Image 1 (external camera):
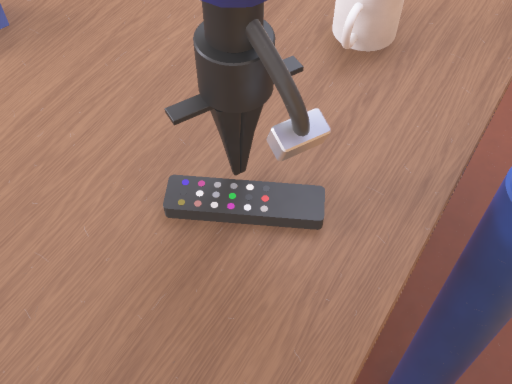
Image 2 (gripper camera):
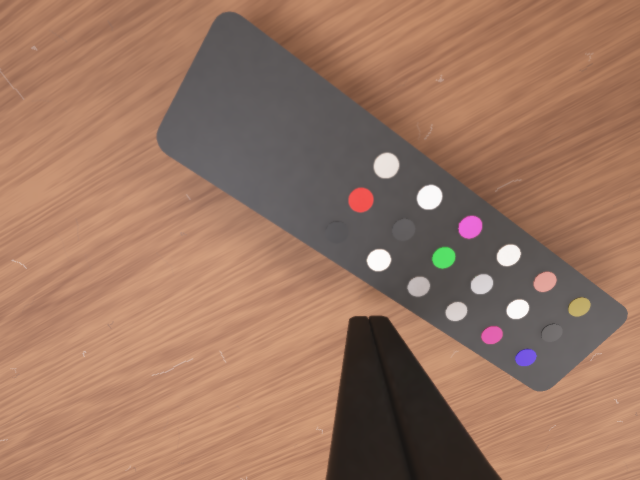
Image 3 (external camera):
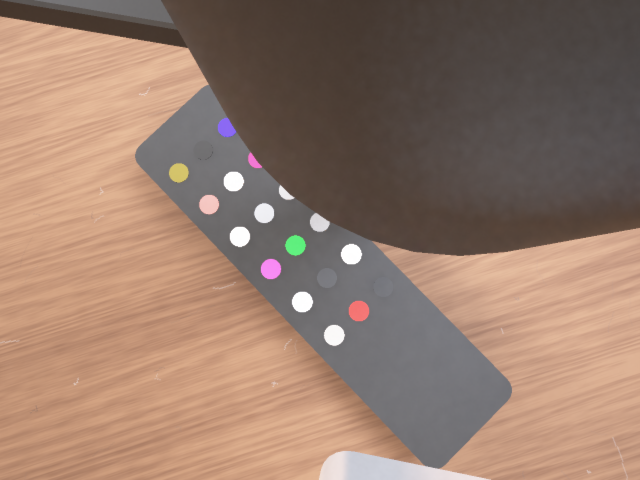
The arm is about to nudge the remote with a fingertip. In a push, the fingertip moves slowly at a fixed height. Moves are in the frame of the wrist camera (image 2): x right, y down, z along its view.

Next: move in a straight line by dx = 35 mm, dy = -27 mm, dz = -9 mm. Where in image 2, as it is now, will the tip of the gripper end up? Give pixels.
[481, 244]

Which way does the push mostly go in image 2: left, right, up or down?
right

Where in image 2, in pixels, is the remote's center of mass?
[407, 228]

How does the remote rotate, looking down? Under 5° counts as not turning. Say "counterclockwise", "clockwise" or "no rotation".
counterclockwise
